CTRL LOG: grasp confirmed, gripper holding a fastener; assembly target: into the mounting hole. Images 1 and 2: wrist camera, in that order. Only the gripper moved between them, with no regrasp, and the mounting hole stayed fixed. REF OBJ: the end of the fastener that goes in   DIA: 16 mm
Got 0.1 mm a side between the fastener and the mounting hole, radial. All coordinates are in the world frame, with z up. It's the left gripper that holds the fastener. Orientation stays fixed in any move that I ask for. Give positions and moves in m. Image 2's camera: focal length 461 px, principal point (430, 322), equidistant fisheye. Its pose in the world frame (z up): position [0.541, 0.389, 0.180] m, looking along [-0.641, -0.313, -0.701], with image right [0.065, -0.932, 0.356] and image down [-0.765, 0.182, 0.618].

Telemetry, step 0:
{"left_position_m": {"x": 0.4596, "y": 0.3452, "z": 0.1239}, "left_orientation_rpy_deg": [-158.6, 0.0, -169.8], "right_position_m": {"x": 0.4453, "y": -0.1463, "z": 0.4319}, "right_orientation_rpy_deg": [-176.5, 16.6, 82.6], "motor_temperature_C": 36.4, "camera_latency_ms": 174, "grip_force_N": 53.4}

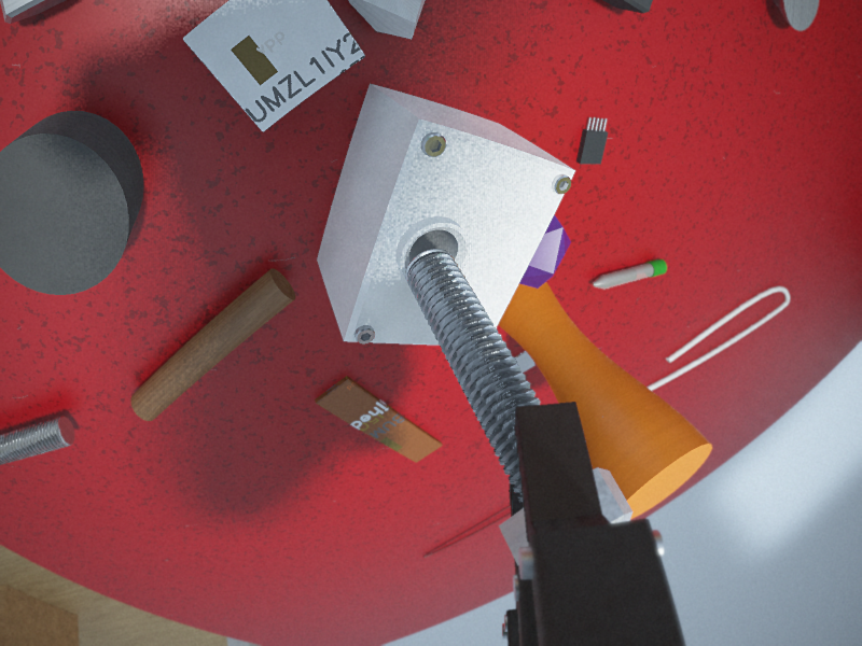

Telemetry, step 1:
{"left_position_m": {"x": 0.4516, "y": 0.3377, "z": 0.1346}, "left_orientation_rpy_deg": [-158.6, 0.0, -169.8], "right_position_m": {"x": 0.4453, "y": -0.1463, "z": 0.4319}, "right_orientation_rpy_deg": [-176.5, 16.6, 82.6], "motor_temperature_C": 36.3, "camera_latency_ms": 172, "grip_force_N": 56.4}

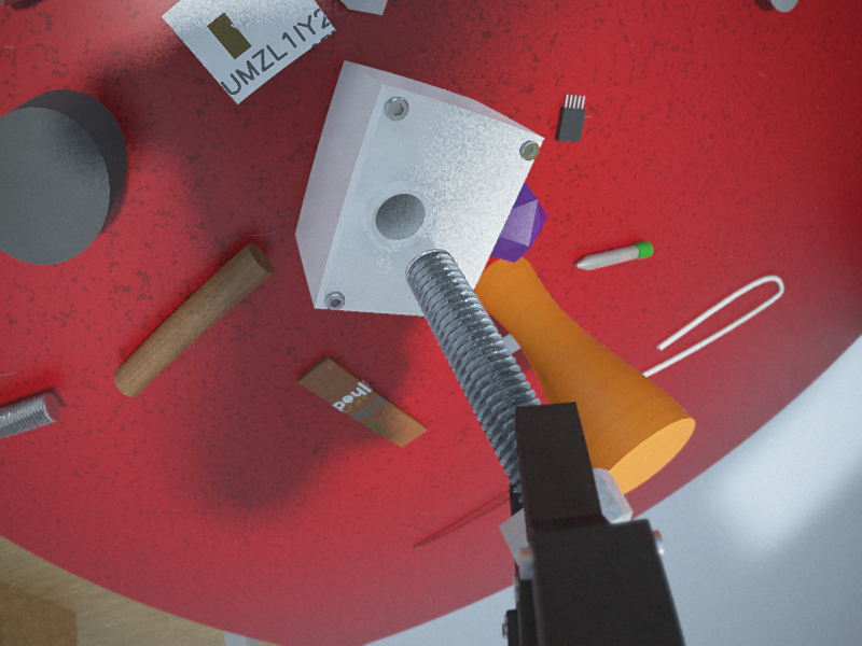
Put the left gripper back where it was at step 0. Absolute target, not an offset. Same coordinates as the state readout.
{"x": 0.4596, "y": 0.3452, "z": 0.1239}
